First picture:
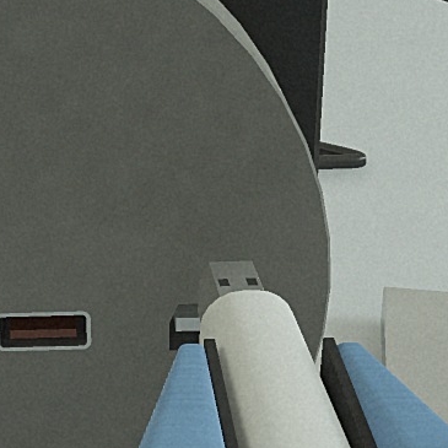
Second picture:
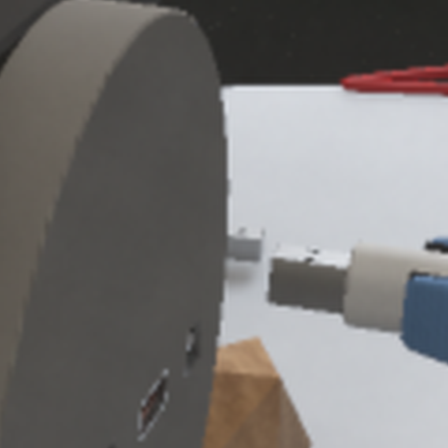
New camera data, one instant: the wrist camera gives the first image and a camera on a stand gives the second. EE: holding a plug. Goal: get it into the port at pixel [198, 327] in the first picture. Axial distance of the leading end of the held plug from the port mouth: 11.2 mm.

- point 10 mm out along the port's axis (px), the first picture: [206, 366]
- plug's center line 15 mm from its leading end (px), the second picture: [369, 286]
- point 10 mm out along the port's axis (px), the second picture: [255, 355]
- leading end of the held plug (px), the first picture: [228, 285]
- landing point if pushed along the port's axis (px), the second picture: [203, 260]
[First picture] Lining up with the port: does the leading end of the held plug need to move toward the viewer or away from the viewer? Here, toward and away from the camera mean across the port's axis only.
away
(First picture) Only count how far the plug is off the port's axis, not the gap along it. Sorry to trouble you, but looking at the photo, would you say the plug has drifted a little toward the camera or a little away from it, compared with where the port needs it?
toward
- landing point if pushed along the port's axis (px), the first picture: [218, 245]
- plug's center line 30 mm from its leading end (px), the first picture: [276, 425]
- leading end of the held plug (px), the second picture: [273, 272]
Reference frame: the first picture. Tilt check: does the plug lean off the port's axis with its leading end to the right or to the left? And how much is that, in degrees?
left, 2 deg
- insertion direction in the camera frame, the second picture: [-0.96, -0.14, 0.23]
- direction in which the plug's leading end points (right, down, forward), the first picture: [-0.04, -0.38, 0.92]
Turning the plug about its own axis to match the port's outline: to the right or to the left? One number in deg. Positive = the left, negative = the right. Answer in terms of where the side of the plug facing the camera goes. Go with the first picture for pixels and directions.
1
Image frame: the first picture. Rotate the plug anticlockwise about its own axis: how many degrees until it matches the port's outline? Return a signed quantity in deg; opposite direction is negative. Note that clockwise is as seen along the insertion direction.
1
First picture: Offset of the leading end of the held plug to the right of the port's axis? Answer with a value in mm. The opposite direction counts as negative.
5
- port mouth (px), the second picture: [193, 344]
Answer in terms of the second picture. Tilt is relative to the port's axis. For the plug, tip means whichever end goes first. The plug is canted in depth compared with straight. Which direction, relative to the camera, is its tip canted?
Toward the camera
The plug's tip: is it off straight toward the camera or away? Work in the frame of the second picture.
Toward, by 2°.
